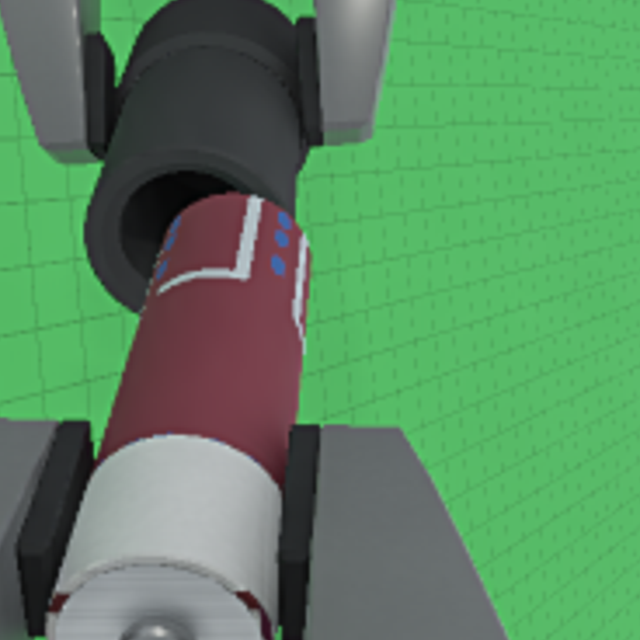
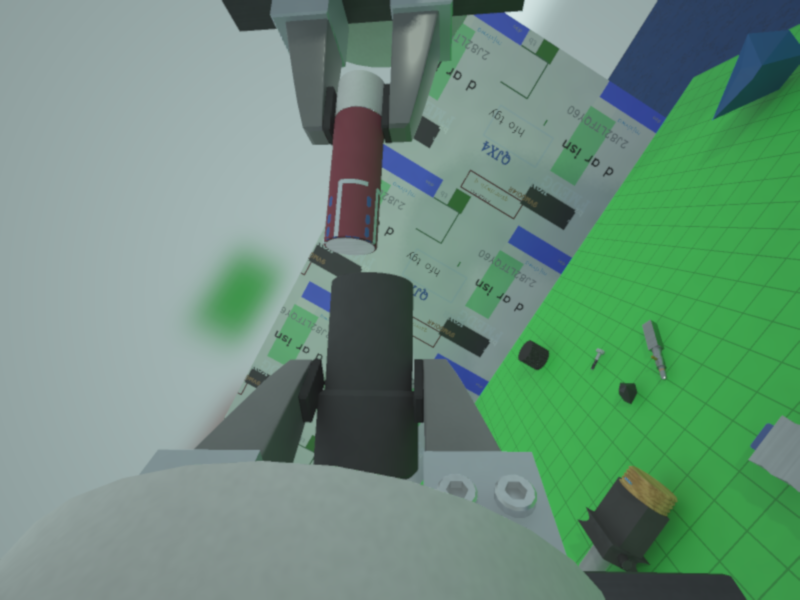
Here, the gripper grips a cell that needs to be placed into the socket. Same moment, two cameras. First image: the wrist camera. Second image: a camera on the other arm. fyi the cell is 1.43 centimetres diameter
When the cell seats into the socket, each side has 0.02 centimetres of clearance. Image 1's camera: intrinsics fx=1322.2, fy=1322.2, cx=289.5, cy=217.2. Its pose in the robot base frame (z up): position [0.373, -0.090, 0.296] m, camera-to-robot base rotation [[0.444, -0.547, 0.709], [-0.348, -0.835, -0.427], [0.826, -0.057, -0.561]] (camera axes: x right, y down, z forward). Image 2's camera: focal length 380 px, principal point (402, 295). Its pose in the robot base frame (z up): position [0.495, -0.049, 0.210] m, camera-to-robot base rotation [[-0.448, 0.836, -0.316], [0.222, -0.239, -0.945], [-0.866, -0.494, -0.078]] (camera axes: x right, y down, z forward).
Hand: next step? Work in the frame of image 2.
Move the cell 6.3 mm right and 1.8 mm to the far side. Then guide it straight in.
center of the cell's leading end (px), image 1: (236, 259)
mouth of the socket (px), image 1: (188, 242)
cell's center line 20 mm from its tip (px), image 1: (213, 375)
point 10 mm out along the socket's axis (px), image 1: (178, 292)
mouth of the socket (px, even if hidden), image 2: (372, 284)
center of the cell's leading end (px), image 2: (350, 247)
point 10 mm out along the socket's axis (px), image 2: (374, 248)
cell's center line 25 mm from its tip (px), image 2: (357, 163)
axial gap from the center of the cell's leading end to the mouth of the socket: 9.4 mm
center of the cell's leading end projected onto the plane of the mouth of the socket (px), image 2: (348, 280)
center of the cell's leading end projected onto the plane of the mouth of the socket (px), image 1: (242, 214)
